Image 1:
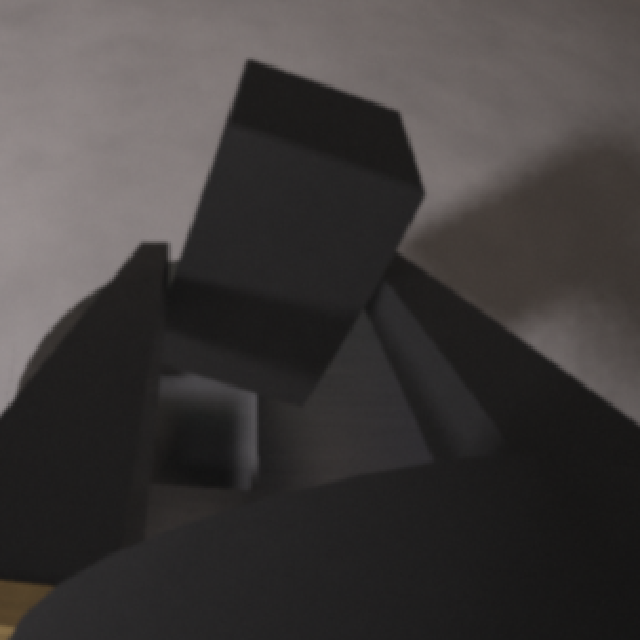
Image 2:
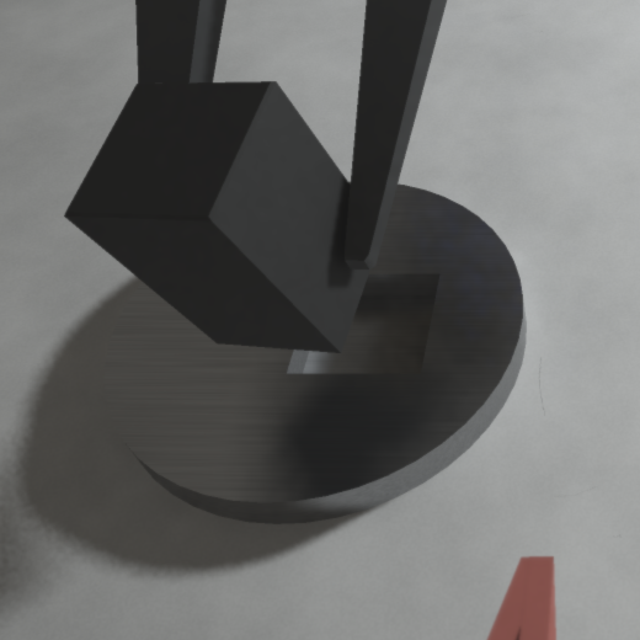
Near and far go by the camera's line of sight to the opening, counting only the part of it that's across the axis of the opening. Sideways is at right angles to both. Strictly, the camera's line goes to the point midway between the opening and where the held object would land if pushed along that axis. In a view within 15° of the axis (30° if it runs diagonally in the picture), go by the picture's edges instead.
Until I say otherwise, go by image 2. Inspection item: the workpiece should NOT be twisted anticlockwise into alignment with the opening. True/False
False
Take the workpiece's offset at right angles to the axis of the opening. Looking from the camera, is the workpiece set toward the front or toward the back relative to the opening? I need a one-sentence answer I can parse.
It is set toward the front.
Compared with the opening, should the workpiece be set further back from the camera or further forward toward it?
Further back
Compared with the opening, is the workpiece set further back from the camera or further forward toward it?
Further forward
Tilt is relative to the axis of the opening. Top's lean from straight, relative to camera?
5° toward the camera.
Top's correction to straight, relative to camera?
5° away from the camera.
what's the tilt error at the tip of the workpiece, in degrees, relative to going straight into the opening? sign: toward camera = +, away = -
-5°
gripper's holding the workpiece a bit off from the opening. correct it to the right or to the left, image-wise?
to the right
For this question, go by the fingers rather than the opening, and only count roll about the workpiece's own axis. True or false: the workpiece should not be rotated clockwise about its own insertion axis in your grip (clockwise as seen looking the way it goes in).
True
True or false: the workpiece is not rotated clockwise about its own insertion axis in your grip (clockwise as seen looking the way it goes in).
False
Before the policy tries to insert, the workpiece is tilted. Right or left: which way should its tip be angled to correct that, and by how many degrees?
Left, 14 degrees
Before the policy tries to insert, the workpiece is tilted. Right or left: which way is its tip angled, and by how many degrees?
Right, 14 degrees
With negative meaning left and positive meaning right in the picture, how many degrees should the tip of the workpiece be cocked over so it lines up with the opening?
-14°
